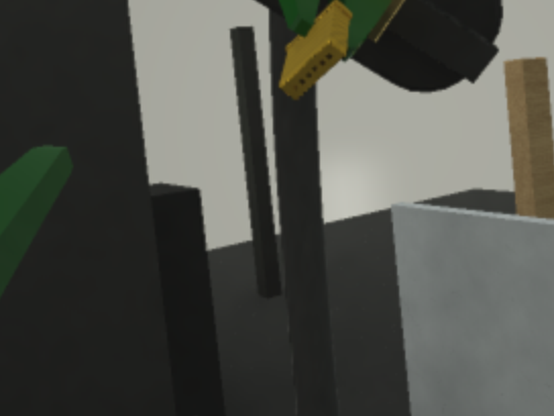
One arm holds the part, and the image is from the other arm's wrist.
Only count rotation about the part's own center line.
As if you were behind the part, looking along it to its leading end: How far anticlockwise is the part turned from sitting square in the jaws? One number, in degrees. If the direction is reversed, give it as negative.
12
